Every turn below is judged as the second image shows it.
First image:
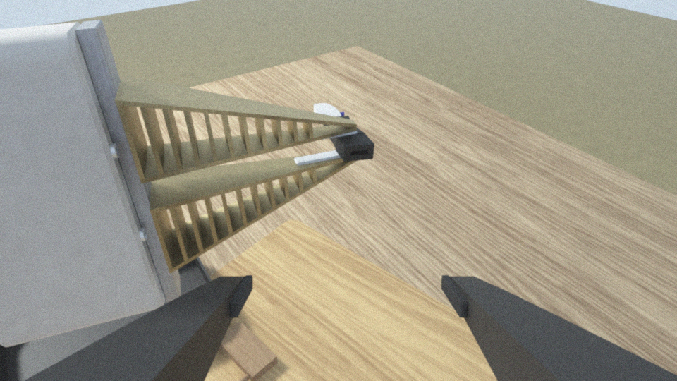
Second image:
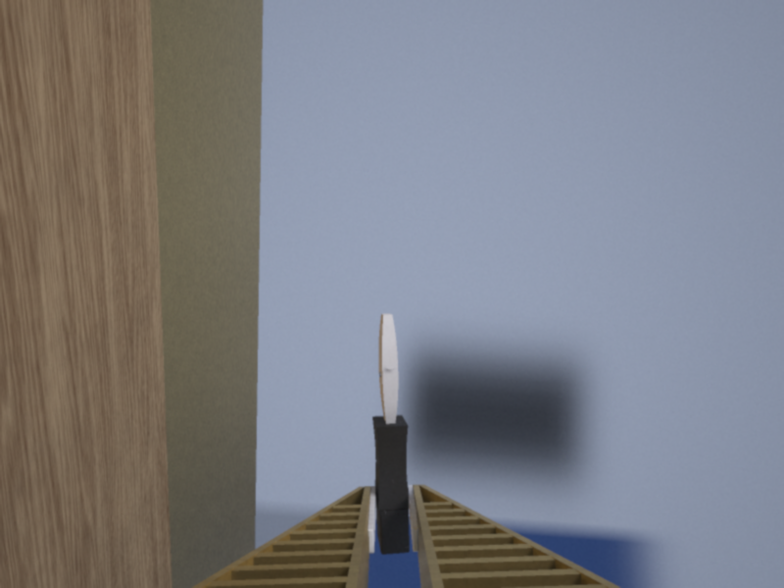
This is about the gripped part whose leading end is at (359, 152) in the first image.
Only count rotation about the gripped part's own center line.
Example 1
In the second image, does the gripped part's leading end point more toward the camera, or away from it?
Away

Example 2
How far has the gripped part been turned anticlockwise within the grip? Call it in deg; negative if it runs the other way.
6
